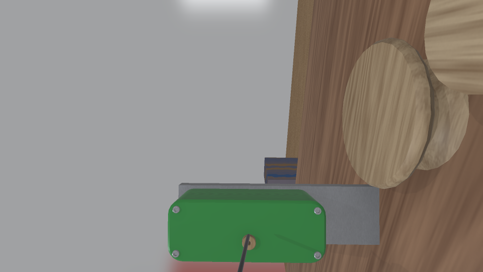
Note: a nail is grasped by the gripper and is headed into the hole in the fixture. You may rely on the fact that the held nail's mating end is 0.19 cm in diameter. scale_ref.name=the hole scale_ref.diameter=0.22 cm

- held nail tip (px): [248, 233]
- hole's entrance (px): [249, 243]
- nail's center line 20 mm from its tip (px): [244, 250]
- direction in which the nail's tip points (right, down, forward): [0.12, 0.01, 0.99]
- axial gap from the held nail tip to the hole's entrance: 11 mm
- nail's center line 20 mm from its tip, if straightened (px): [249, 250]
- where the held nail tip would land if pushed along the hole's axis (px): [248, 226]

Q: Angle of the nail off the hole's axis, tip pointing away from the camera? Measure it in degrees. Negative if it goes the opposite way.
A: 0.0

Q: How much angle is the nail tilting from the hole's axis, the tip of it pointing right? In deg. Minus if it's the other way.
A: 6.1

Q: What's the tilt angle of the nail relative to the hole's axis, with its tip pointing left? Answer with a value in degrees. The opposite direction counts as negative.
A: -6.1

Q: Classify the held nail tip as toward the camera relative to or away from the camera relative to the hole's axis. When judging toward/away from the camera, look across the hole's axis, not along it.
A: toward
